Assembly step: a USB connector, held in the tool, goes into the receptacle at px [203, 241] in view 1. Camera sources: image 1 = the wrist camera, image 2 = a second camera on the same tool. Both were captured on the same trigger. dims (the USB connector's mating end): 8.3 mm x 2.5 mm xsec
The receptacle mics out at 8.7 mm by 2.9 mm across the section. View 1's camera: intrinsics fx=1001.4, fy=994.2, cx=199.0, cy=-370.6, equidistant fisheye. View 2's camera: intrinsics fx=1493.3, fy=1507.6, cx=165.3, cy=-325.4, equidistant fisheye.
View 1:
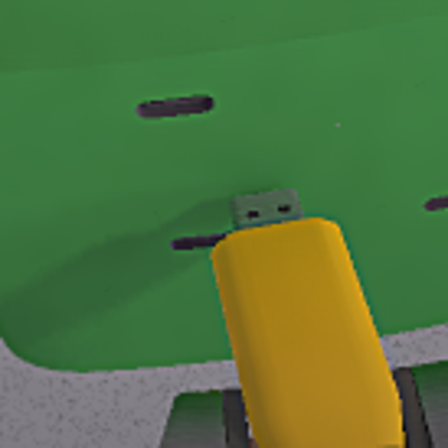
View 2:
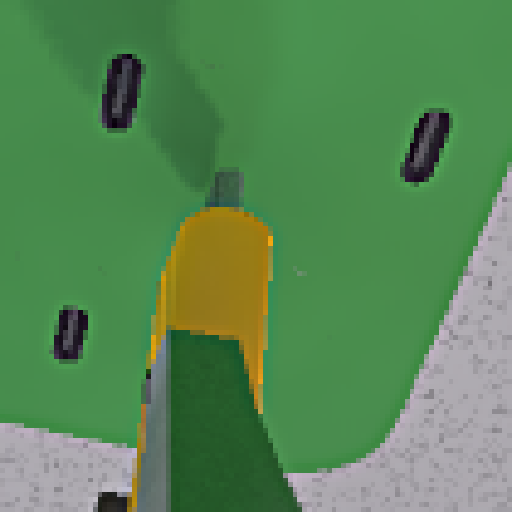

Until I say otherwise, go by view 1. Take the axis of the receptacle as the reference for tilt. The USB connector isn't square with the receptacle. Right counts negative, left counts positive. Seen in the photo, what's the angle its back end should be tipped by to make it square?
5°
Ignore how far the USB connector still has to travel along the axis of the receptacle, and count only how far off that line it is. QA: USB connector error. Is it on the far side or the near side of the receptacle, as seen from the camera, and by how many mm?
Near side, 10.6 mm
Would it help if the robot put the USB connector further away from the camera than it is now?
Yes
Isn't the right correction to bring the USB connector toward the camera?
No
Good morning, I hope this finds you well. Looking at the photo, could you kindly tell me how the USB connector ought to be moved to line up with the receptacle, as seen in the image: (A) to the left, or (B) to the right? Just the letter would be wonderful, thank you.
A
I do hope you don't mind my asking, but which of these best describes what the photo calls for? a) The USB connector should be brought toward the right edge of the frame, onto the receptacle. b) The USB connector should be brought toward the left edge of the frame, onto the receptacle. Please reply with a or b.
b
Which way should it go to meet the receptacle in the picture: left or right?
Left
